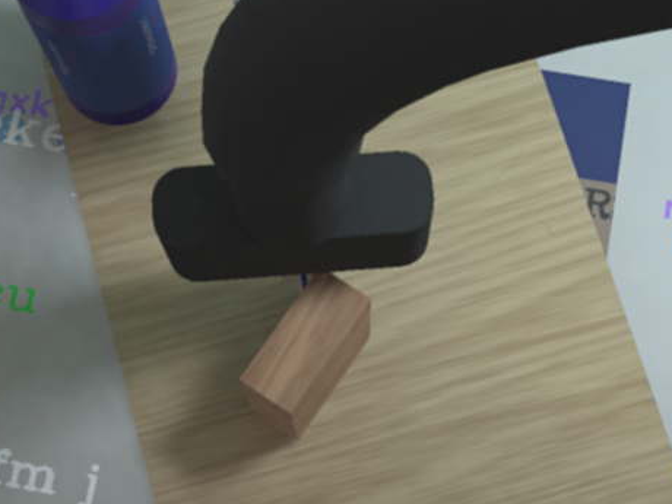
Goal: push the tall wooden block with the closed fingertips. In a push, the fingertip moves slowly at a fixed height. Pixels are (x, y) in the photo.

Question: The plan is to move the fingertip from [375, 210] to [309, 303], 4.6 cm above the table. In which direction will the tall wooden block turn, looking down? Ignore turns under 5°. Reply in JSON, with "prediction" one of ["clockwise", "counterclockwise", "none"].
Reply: {"prediction": "counterclockwise"}
